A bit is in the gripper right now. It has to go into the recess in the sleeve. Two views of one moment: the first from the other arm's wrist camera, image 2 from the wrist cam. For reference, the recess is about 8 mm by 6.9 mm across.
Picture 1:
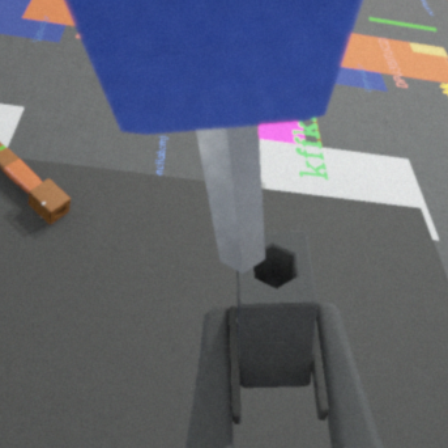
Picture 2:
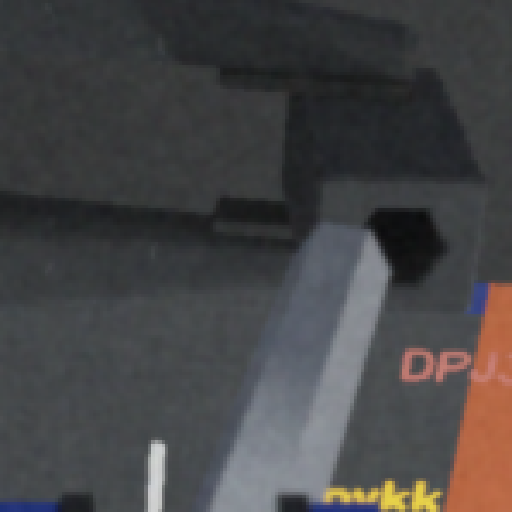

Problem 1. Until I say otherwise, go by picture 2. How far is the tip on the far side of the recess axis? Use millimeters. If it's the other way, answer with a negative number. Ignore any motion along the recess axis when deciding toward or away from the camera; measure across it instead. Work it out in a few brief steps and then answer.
Picture 2: tip at (341, 262), recess at (396, 247)
Picture 1: tip at (242, 248), recess at (274, 265)
Let g be the gap along the axis, d the offset away from picture 2's camera, and s the offset to the right in picture 2
s ≈ -4.4 mm
In picture 2 it looks -0.1 mm out along the axis: 0.48 g + 0.88 d + 0.02 s = -0.1
In picture 1 it looks -4.7 mm across the axis (right is positive): 0.9 d - 0.43 s = -4.7
Solving: g = 13.4 mm, d = -7.3 mm
Answer: -7.3
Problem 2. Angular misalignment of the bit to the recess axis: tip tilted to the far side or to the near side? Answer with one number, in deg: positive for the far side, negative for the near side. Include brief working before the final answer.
Tip at (341, 262)
30 mm back along its center line: (274, 460)
If it were straight, that would be at (399, 489)
The difference has a component of 52.0 px to the near side
At about 13.54 px/mm, that's 52.0 / 13.54 = 3.8 mm
Its back end leans asin(3.8 / 30) = 7° that way, so its tip points to the far side
Answer: 7
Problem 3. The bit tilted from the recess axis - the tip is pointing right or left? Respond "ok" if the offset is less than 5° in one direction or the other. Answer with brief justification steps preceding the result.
Tip at (341, 262)
30 mm back along its center line: (274, 460)
If it were straight, that would be at (399, 489)
The difference has a component of 112.0 px left
At about 16.41 px/mm, that's 112.0 / 16.41 = 6.8 mm
Its back end leans asin(6.8 / 30) = 13° that way, so its tip points right
Answer: right
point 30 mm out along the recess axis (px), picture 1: (277, 127)
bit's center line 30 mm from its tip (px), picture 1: (229, 133)
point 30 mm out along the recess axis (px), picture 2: (459, 447)
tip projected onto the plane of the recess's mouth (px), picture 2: (322, 185)
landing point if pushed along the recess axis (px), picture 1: (243, 304)
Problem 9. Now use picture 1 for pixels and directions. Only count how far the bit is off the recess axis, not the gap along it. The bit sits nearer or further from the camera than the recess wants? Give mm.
Nearer, 6.9 mm.
